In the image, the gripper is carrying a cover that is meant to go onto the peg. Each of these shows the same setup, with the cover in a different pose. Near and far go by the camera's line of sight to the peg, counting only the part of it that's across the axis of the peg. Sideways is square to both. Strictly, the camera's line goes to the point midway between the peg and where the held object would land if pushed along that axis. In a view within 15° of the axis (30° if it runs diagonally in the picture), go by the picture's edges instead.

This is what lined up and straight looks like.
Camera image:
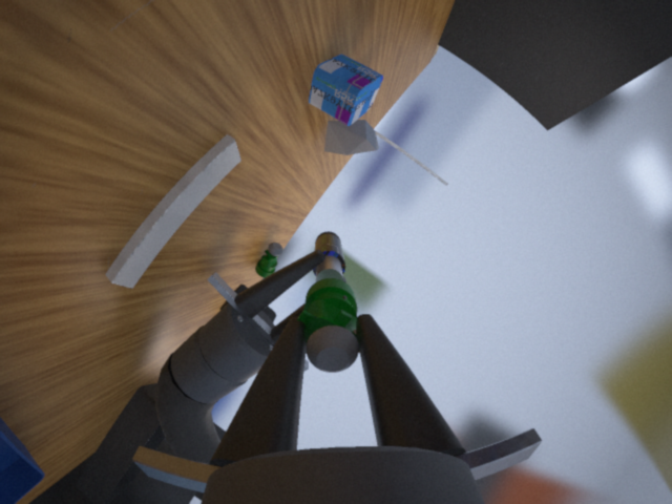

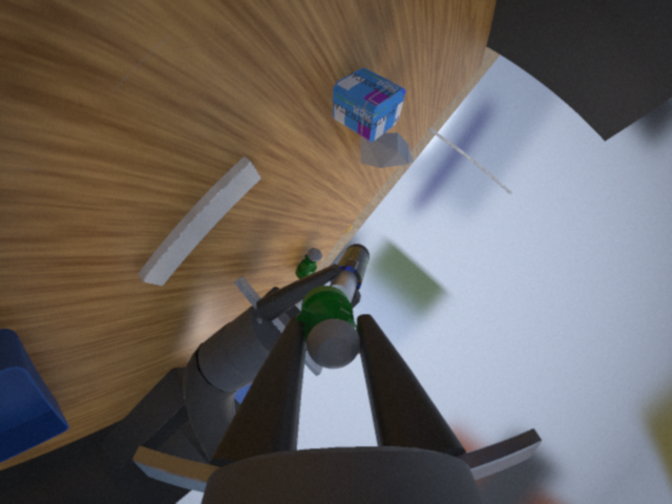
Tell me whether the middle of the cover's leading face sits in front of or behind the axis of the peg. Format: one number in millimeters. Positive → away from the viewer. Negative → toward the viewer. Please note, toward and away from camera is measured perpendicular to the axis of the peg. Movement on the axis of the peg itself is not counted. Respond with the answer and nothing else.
-6.6
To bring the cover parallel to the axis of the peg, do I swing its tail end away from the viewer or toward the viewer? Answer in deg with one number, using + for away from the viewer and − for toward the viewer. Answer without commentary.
+16
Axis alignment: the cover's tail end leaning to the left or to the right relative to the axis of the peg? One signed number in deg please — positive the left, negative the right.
-13
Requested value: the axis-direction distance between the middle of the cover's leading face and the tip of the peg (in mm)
31.3 mm

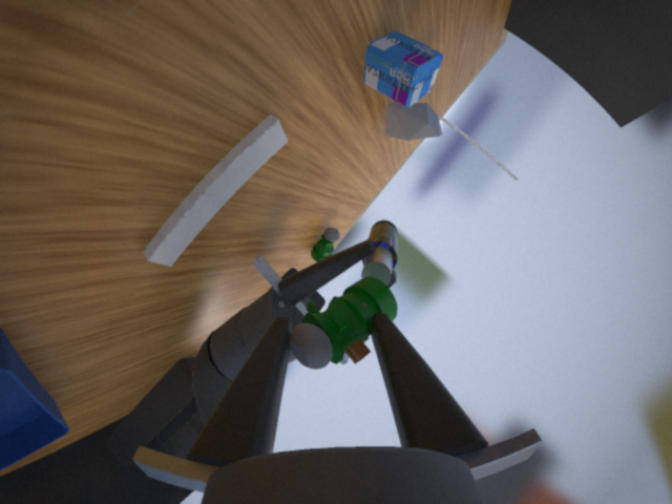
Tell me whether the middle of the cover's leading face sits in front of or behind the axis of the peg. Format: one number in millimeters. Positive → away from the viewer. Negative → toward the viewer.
+2.9
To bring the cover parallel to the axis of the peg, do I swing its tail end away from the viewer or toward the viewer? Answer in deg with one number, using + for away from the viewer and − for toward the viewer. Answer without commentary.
-12
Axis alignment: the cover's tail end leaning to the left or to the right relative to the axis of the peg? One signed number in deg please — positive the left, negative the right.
+33
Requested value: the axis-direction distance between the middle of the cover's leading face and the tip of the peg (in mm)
24.4 mm

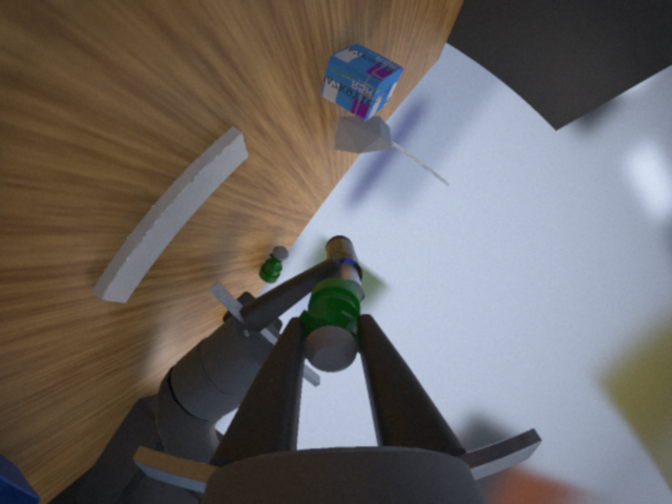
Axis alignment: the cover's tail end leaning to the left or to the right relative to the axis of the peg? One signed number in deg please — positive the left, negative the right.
+4
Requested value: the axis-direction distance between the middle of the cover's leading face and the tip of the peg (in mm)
7.5 mm

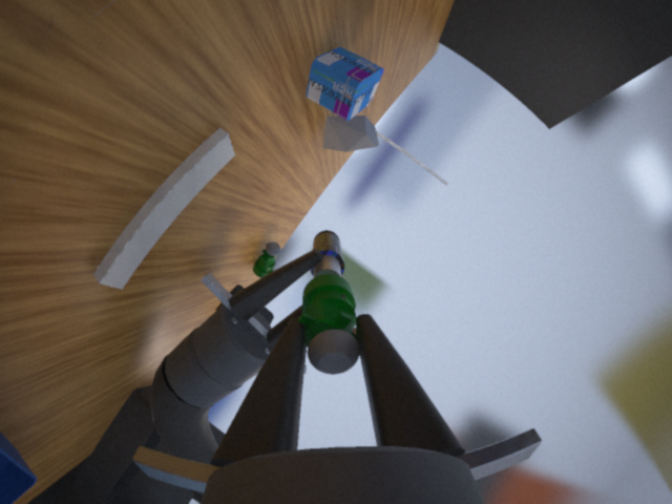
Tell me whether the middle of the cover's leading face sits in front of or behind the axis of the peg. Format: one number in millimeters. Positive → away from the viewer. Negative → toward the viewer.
-0.2
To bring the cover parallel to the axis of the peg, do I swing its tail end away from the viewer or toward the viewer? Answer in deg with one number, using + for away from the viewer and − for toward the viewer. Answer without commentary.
-6
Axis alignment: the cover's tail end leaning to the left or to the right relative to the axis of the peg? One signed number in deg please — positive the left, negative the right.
-2
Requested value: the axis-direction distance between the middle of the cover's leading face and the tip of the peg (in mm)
19.1 mm

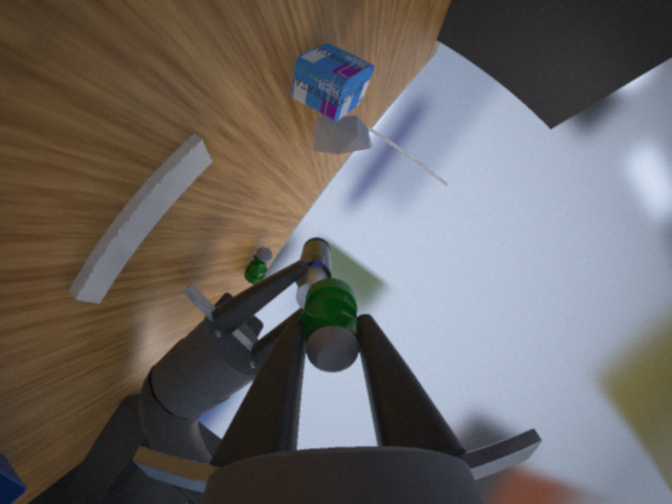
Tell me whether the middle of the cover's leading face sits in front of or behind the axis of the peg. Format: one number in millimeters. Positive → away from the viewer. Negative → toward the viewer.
-1.3
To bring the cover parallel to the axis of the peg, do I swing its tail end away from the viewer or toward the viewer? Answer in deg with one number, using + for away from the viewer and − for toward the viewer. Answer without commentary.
0
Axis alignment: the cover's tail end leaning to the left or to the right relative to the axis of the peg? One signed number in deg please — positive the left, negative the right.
0
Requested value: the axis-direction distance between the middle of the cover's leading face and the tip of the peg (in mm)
5.8 mm

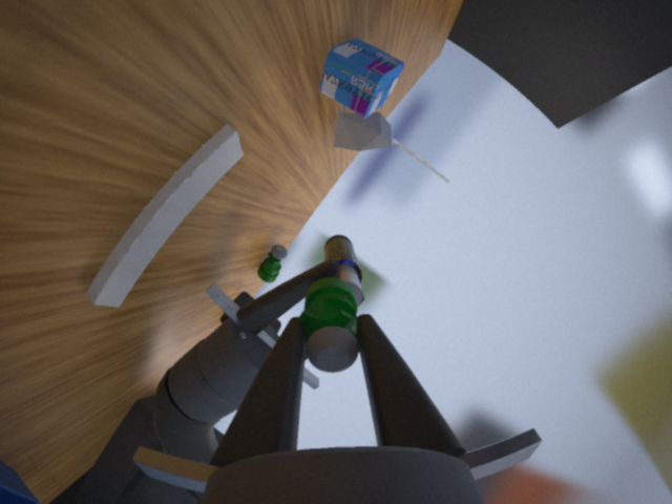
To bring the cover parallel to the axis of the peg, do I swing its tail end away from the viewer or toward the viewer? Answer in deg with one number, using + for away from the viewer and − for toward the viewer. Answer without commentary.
0
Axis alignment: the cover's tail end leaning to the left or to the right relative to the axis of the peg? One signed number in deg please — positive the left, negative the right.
0
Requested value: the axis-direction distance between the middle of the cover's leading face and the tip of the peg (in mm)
2.7 mm

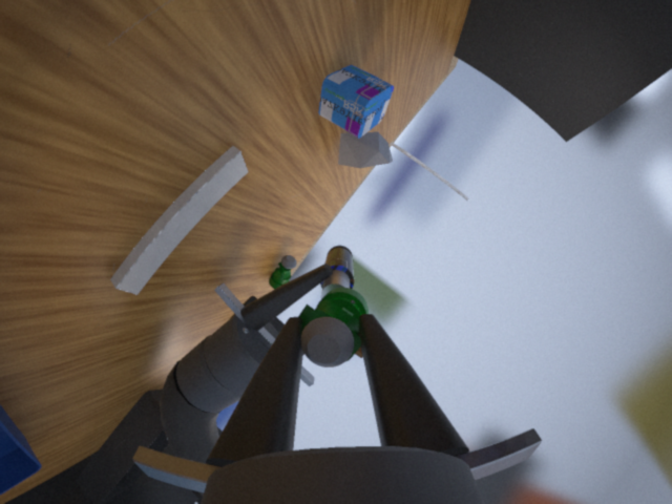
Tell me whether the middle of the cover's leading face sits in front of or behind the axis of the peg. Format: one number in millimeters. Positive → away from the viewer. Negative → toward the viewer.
-0.5
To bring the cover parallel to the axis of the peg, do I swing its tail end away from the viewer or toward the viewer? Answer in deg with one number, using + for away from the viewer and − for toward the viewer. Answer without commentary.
+9
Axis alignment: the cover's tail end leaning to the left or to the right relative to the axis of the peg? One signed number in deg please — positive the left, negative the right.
+8
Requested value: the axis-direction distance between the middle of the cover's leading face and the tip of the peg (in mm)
20.1 mm
